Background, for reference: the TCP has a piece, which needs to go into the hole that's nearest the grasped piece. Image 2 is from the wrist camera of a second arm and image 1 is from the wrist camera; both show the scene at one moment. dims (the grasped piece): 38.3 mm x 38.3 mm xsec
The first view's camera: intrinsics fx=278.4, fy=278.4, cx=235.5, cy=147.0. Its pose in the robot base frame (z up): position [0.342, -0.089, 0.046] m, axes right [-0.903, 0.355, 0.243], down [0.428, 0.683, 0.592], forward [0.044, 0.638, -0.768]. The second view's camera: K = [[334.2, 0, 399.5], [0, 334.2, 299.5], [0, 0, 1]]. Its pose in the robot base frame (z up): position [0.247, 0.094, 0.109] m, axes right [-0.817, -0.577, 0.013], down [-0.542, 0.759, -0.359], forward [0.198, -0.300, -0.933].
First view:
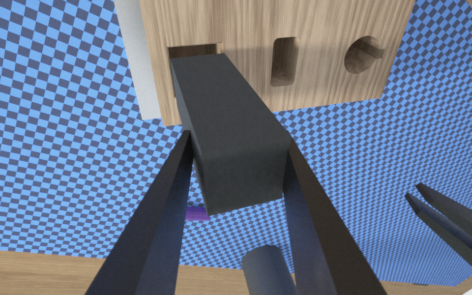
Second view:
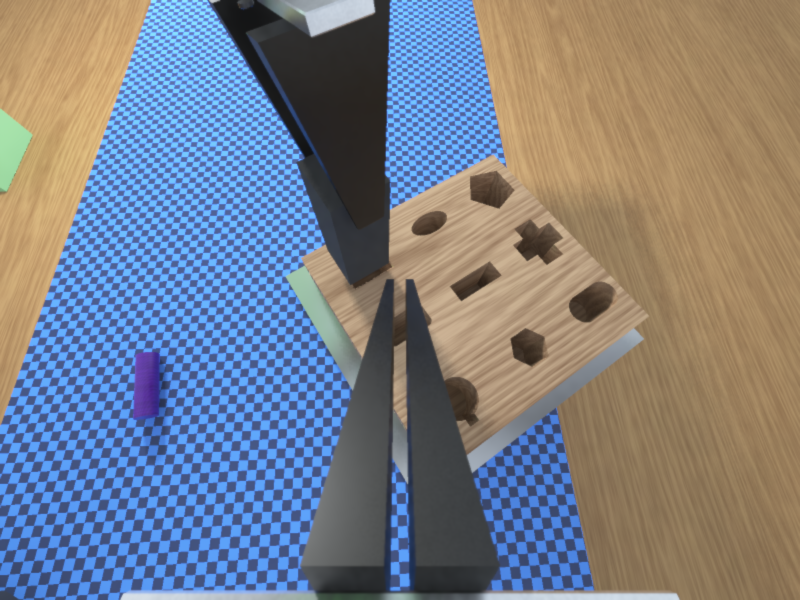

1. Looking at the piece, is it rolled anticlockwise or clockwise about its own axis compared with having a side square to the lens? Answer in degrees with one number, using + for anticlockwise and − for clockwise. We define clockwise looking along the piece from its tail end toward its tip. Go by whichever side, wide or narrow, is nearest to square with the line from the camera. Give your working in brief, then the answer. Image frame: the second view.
Across its tip, its midline runs from (338, 267) to (376, 246)
Square to the camera, that would run from (335, 260) to (380, 253)
So it's rolled about 22° anticlockwise
Answer: 22

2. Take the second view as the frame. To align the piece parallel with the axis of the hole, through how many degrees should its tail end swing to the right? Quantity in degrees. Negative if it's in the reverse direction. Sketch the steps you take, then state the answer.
Tip at (358, 256)
50 mm back along its center line: (352, 226)
If it were straight, that would be at (350, 223)
The difference has a component of 1.3 px to the right
At about 1.39 px/mm, that's 1.3 / 1.39 = 0.9 mm
Its tail end leans asin(0.9 / 50) = 1° that way, so its tip points to the left
Answer: -1

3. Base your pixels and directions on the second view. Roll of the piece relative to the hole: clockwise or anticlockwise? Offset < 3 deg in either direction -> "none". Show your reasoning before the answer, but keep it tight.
Across its tip, its midline runs from (338, 267) to (376, 246)
Matched to the hole, that would run from (338, 267) to (376, 246)
So it's rolled about 0°
Answer: none

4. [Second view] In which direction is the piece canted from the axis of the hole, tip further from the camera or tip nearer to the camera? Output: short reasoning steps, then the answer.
Tip at (358, 256)
50 mm back along its center line: (352, 226)
If it were straight, that would be at (350, 223)
The difference has a component of 2.8 px nearer to the camera
At about 1.18 px/mm, that's 2.8 / 1.18 = 2.4 mm
Its tail end leans asin(2.4 / 50) = 3° that way, so its tip points further from the camera
Answer: Further

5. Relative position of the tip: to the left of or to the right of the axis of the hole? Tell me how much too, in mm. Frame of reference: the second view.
Left, 3.1 mm
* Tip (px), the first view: (200, 81)
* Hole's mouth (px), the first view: (197, 71)
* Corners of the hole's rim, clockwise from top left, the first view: (167, 47), (221, 43), (223, 91), (175, 97)
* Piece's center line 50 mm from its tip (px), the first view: (216, 114)
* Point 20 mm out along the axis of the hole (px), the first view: (201, 82)
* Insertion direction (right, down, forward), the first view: [-0.24, -0.59, 0.77]
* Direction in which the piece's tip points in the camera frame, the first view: [-0.29, -0.58, 0.76]
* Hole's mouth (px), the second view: (362, 260)
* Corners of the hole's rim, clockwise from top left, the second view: (333, 255), (369, 235), (392, 266), (354, 288)
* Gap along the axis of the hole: 11.1 mm
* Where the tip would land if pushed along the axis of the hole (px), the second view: (359, 262)
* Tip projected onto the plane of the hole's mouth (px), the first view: (197, 75)
